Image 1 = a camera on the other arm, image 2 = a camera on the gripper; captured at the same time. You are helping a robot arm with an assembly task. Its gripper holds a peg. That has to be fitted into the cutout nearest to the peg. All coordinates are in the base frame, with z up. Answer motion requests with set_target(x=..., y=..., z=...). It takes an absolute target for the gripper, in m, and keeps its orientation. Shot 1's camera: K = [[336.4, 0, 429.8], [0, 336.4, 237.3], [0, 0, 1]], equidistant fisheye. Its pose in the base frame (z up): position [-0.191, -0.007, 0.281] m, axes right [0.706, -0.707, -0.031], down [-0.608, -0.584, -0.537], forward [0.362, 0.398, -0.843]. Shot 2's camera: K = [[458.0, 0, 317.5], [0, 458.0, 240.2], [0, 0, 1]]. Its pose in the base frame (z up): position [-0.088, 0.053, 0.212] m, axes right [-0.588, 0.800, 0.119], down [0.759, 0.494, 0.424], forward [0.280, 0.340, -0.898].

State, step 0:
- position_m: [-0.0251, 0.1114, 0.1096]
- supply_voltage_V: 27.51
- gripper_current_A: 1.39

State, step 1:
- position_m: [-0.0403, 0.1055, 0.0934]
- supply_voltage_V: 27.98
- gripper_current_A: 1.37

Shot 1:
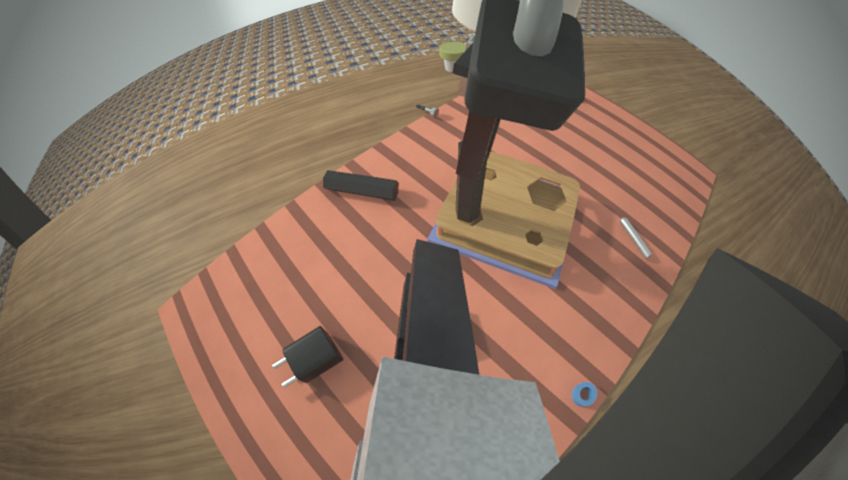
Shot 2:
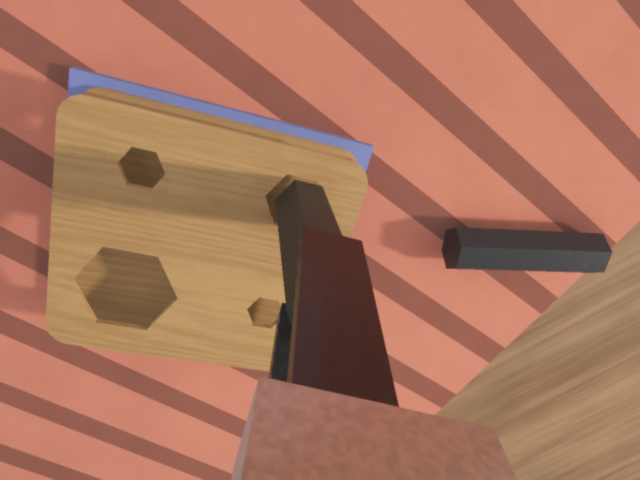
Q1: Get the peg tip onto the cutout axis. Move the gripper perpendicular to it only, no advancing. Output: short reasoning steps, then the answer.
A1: Now at [-0.0403, 0.1055, 0.0934]
Move by [0.0011, -0.0027, 0.0000]
x: -0.0403 + 0.0011 = -0.0392
y: 0.1055 - 0.0027 = 0.1028
z: 0.0934 + 0.0000 = 0.0934
Answer: set_target(x=-0.0392, y=0.1028, z=0.0934)
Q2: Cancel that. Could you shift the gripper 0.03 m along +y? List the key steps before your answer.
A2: Now at [-0.0403, 0.1055, 0.0934]
Move by [0.0000, 0.0300, 0.0000]
x: -0.0403 + 0.0000 = -0.0403
y: 0.1055 + 0.0300 = 0.1355
z: 0.0934 + 0.0000 = 0.0934
Answer: set_target(x=-0.0403, y=0.1355, z=0.0934)
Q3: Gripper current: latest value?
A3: 1.37 A
